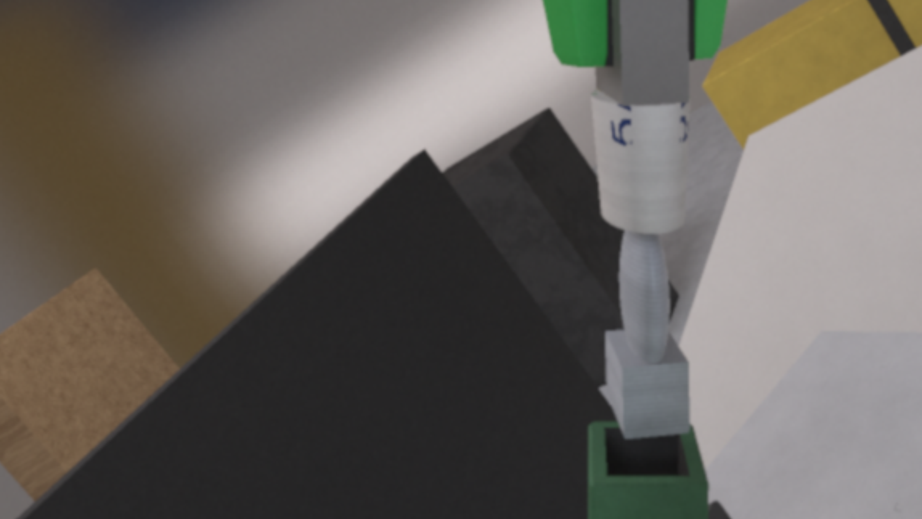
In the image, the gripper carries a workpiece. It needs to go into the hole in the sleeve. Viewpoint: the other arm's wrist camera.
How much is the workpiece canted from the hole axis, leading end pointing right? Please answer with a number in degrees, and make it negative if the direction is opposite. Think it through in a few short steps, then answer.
Leading end at [646, 414]
50 mm back along its center line: [637, 37]
If it were straight, that would be at [650, 36]
The difference has a component of 12.4 px left
At about 8.0 px/mm, that's 12.4 / 8.0 = 1.6 mm
Its tail end leans asin(1.6 / 50) = 2° that way, so its leading end points right
Final answer: 2

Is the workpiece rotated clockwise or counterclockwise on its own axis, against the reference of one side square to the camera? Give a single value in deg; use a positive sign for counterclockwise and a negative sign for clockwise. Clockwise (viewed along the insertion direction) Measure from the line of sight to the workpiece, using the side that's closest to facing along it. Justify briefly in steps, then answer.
Across its leading end, its midline runs from [616, 417] to [676, 412]
Square to the camera, that would run from [616, 415] to [677, 414]
So it's rolled about 11° counterclockwise
Final answer: 11

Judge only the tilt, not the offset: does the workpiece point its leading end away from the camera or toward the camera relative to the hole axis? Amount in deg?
Away, 2°

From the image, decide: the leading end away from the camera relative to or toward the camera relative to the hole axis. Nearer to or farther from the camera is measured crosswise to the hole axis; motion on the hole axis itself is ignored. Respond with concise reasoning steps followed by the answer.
Leading end at [646, 414], hole at [644, 450]
Gap along the axis ≈ 4.0 mm
Pushed straight in, it lands at [646, 443]
Its miss has a component of 7.0 px away from the camera
Scale that way ≈ 3.23 px/mm
Offset = 7.0 / 3.23 = 2.2 mm
Final answer: Away

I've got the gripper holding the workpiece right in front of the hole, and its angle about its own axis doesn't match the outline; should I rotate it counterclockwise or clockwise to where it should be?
Rotate it 8° clockwise.

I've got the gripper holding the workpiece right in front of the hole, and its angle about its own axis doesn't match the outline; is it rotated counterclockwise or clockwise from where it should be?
It's rotated 8° counterclockwise from where it should be.

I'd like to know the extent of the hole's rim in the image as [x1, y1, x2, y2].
[604, 427, 690, 476]

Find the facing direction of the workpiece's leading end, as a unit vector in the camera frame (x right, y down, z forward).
[0.03, 0.98, 0.18]

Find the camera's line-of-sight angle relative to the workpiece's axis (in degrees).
65°

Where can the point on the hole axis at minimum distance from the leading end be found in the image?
[645, 421]
